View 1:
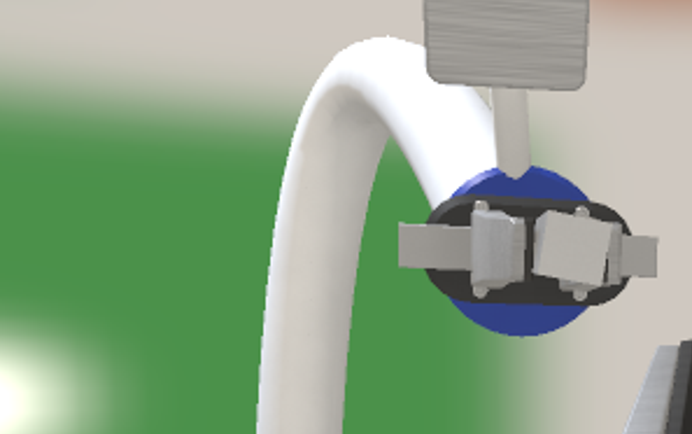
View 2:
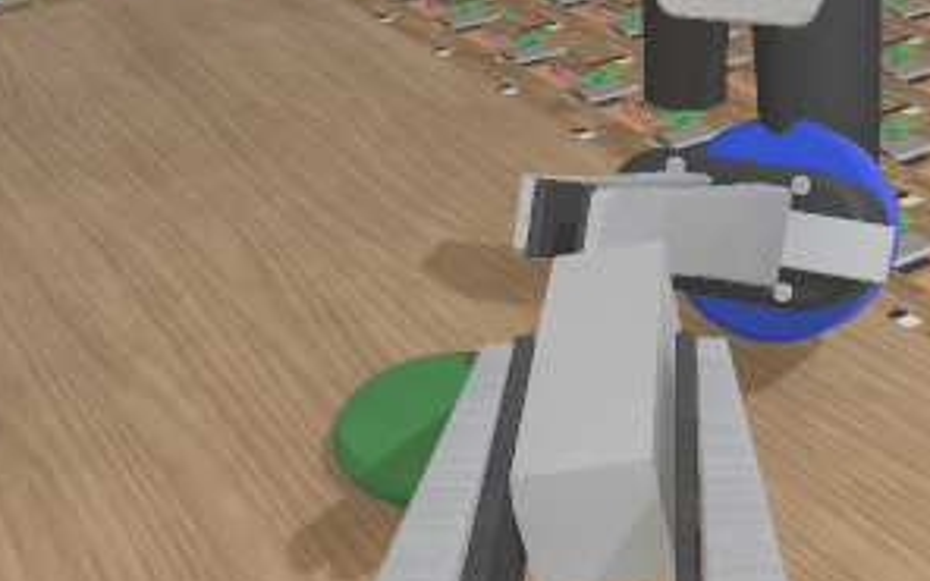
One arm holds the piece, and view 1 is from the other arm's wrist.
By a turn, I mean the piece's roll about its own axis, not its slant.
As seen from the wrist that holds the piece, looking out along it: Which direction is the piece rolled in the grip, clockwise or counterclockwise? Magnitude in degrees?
Counterclockwise, 9 degrees
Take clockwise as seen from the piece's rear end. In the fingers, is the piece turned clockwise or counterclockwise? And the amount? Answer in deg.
Counterclockwise, 9 degrees
